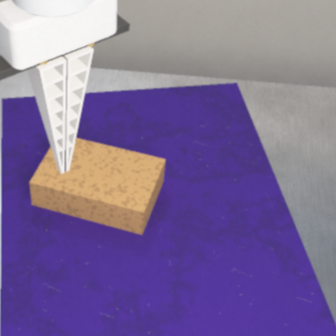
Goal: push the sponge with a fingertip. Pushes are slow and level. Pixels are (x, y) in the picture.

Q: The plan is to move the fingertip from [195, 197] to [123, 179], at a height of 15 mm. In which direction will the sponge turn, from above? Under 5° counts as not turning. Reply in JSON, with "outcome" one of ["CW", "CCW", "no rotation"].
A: {"outcome": "CCW"}
